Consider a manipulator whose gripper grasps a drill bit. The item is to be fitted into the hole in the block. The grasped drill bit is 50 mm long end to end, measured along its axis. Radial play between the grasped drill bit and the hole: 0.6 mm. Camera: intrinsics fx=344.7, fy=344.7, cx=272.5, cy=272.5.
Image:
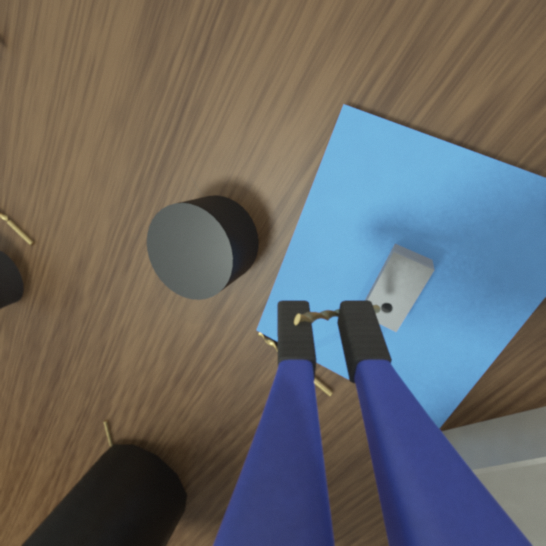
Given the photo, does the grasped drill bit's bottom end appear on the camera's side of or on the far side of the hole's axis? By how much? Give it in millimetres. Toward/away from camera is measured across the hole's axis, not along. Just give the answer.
4.3 mm to the camera's side
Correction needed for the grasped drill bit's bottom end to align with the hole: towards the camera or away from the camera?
Away
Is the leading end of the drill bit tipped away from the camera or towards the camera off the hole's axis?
Away
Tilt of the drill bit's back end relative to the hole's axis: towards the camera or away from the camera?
Towards
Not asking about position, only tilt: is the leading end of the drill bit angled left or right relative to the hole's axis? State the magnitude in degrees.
22 deg right
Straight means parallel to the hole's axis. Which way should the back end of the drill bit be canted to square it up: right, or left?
It should be canted right.
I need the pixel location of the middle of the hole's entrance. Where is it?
(386, 308)
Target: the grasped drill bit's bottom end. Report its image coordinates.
(376, 308)
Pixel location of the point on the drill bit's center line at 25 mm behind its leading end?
(344, 313)
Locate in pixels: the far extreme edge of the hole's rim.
(385, 313)
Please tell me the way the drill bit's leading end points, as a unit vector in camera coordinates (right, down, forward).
[0.65, 0.02, 0.76]
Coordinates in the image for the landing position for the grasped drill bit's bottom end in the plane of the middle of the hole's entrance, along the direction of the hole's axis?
(379, 296)
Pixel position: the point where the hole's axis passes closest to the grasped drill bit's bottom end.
(384, 321)
